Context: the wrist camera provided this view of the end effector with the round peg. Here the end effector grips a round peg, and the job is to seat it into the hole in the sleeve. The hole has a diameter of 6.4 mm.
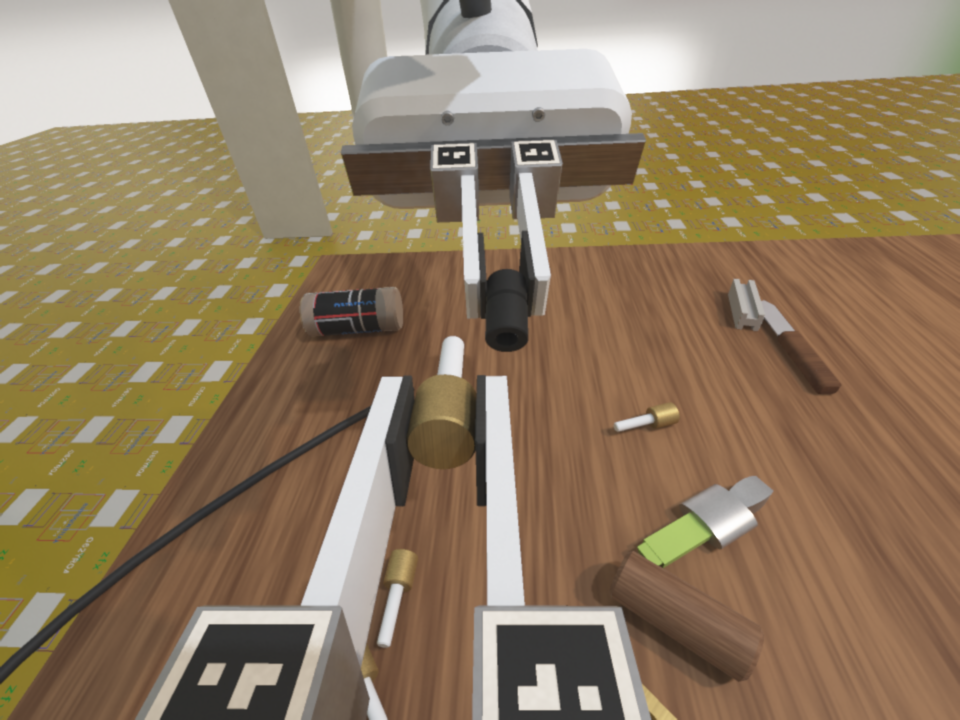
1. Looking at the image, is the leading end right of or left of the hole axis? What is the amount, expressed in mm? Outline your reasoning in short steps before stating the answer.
Leading end at (453, 344), hole at (506, 340)
Gap along the axis ≈ 1.3 mm
Pushed straight in, it lands at (453, 341)
Its miss has a component of 53.2 px left
Scale that way ≈ 3.5 px/mm
Offset = 53.2 / 3.5 = 15.2 mm
Final answer: left, 15.2 mm
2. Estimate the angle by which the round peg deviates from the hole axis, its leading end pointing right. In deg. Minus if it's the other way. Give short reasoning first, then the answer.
Leading end at (453, 344)
30 mm back along its center line: (445, 409)
If it were straight, that would be at (445, 442)
The difference has a component of 1.2 px right
At about 4.22 px/mm, that's 1.2 / 4.22 = 0.3 mm
Its rear end leans asin(0.3 / 30) = 1° that way, so its leading end points left
Final answer: -1
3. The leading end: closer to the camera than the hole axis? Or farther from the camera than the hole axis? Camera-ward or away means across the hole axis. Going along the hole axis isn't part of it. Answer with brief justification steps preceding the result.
Leading end at (453, 344), hole at (506, 340)
Gap along the axis ≈ 1.3 mm
Pushed straight in, it lands at (453, 341)
Its miss has a component of 2.7 px farther from the camera
Scale that way ≈ 2.12 px/mm
Offset = 2.7 / 2.12 = 1.3 mm
Final answer: farther
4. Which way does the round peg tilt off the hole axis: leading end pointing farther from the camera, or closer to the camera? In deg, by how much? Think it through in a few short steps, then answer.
If it were straight, the round peg would be seen about 53° from end-on
It's seen about 30° from end-on
Its rear end leans 53 - 30 = 23° closer to the camera, so its leading end points farther from the camera
Final answer: farther, 23°
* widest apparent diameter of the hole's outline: 22 px
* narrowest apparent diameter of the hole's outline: 13 px
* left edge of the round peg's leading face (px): (444, 344)
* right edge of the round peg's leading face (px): (461, 344)
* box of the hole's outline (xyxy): [495, 333, 517, 346]
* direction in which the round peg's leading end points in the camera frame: [0.01, -0.52, 0.85]
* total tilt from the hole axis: 24°
